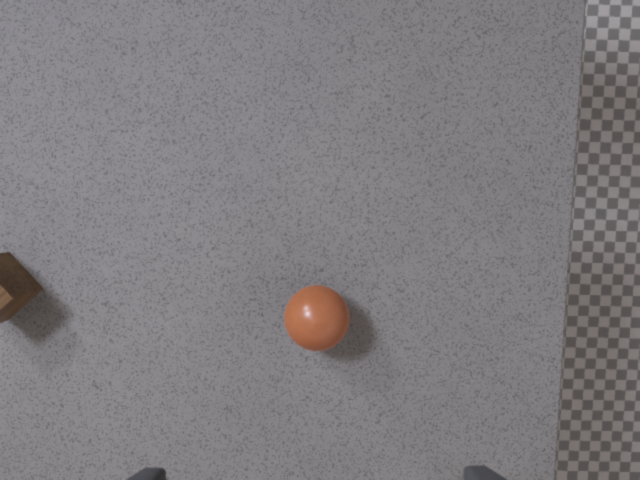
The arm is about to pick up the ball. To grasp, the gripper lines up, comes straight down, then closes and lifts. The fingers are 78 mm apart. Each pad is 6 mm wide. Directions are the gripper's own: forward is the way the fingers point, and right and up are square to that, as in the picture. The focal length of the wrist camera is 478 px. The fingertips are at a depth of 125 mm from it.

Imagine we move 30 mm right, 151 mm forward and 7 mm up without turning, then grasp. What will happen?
A finger hits the ball on the way in.

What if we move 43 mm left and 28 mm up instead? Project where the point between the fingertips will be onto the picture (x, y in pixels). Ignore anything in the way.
[147, 371]
